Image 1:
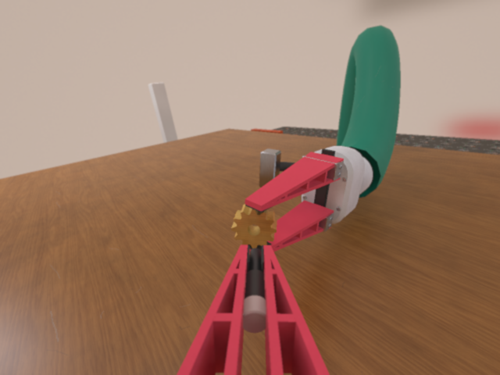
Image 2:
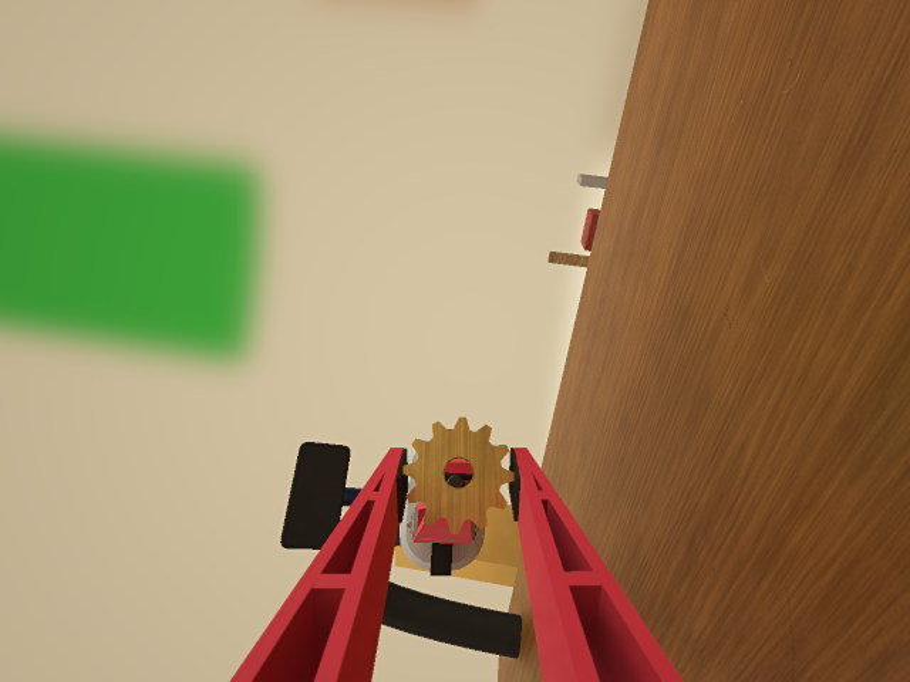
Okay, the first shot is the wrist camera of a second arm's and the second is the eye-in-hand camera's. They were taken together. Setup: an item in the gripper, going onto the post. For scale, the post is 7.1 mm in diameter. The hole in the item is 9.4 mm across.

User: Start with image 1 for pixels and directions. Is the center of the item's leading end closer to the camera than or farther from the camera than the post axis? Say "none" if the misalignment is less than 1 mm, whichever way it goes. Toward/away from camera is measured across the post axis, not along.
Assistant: none
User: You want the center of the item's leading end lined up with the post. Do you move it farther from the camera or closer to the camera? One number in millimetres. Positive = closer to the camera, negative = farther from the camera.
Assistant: -0.5
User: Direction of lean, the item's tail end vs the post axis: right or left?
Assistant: right
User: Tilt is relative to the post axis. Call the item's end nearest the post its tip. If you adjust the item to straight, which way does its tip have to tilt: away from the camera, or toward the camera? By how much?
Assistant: Toward the camera, 3.4 degrees
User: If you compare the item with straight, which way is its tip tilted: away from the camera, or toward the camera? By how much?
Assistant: Away from the camera, 3.4 degrees
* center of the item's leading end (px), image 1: (253, 230)
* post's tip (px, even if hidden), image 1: (255, 252)
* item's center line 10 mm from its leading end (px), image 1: (255, 223)
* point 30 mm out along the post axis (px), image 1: (255, 229)
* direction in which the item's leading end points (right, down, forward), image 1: [-0.09, 0.35, -0.93]
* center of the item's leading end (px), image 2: (458, 473)
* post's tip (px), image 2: (455, 484)
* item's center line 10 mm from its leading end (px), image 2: (458, 473)
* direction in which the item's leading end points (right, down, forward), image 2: [-0.03, 0.31, 0.95]
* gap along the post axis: 27.6 mm
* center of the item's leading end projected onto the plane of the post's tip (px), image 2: (454, 480)
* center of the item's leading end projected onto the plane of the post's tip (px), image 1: (253, 251)
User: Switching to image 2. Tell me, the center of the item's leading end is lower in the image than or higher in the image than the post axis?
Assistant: higher
